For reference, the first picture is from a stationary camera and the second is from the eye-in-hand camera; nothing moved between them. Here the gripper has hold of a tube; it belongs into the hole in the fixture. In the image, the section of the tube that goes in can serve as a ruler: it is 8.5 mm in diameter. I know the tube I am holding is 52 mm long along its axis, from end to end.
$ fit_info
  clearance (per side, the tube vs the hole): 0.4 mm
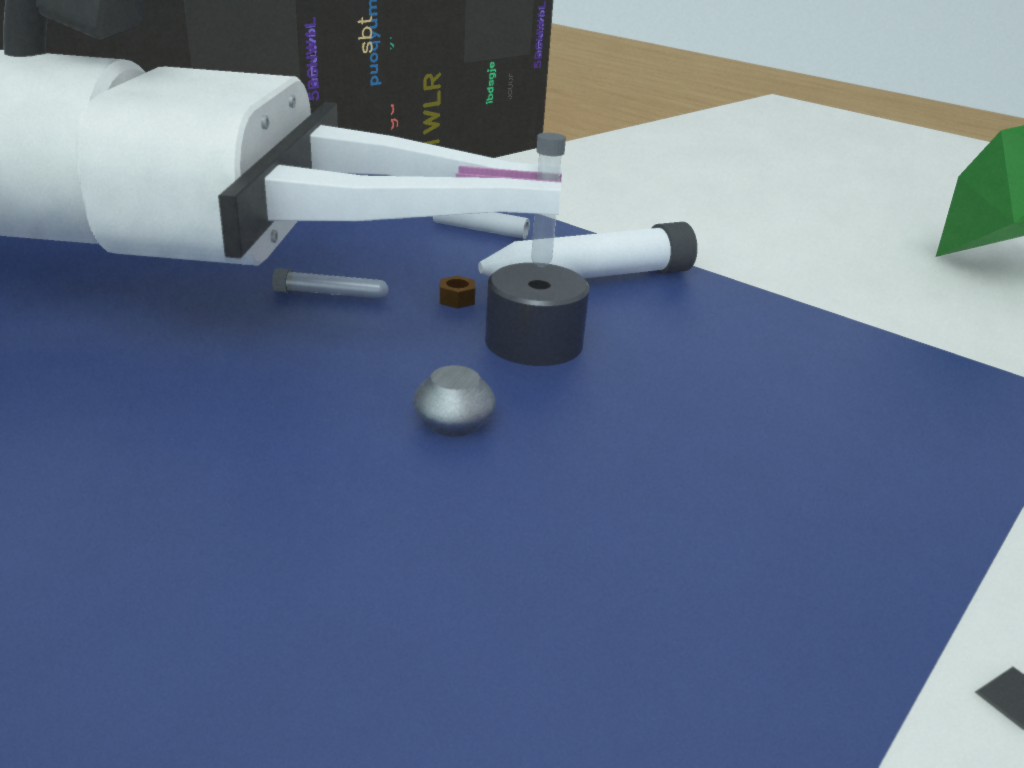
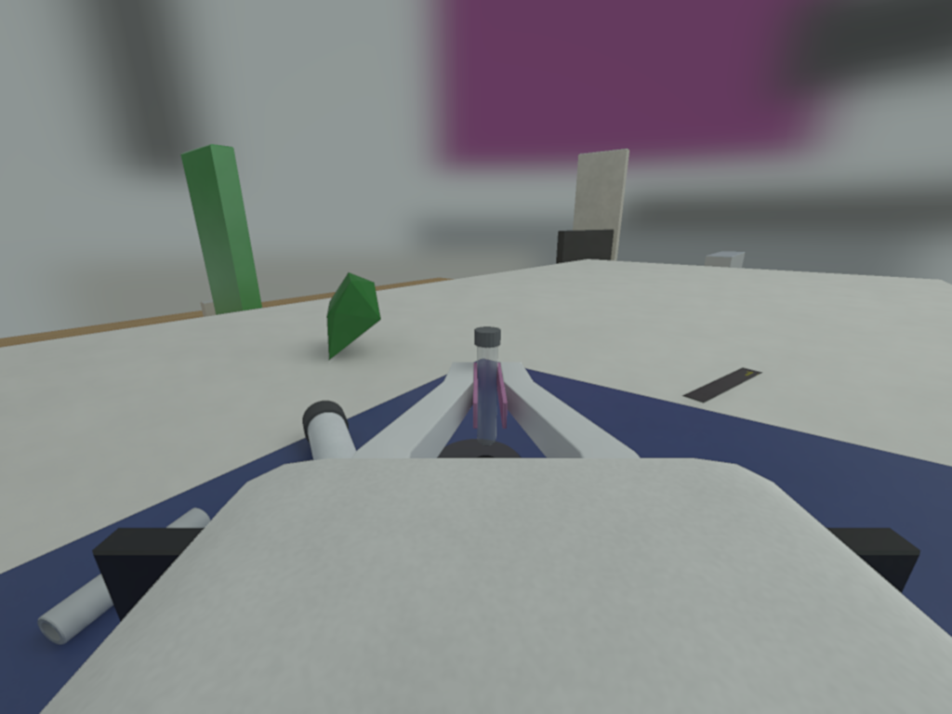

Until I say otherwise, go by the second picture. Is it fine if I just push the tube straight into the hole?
Yes. It's lined up and straight, so slide it straight in.
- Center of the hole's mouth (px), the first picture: (539, 284)
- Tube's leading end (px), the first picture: (541, 265)
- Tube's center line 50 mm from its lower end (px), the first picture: (551, 140)
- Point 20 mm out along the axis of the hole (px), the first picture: (543, 238)
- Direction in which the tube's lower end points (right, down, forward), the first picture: [-0.06, 0.86, 0.50]
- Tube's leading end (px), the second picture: (486, 444)
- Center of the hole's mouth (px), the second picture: (485, 460)
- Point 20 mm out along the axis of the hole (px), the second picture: (486, 420)
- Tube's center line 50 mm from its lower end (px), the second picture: (487, 333)
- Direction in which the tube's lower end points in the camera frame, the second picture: [0.00, 0.94, 0.33]
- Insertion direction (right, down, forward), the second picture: [0.00, 0.94, 0.33]
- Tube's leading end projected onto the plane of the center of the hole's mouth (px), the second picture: (486, 460)
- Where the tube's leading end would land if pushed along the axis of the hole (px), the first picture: (539, 284)
